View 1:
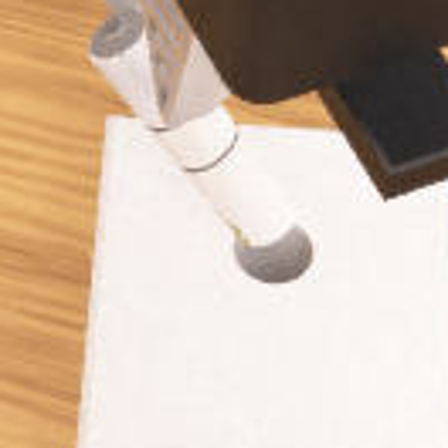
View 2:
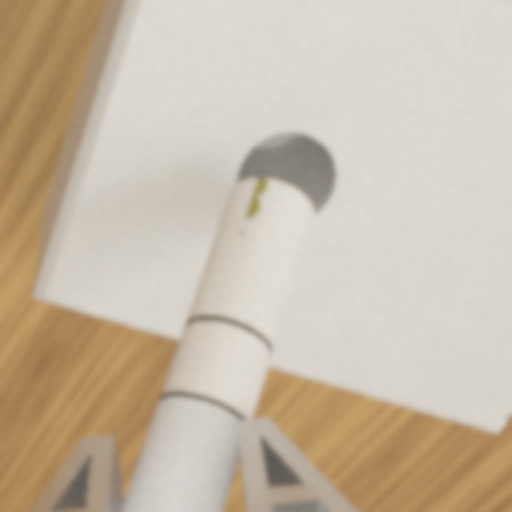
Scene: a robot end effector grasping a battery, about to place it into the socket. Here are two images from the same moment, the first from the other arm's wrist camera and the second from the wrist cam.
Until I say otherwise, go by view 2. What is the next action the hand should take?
Tilt the battery's back end 26 deg right and 24 deg closer to the camera, pivoting on its leading end. Move the battery 2.3 mm right. Then guide it straight in.
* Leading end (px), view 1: [268, 221]
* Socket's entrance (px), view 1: [273, 250]
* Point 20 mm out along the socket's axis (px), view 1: [284, 177]
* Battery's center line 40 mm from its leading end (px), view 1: [131, 51]
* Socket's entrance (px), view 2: [286, 181]
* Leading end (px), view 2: [272, 204]
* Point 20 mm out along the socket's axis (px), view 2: [307, 266]
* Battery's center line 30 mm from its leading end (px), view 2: [199, 429]
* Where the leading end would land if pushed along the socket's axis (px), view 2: [268, 184]
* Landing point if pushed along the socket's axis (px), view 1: [266, 239]
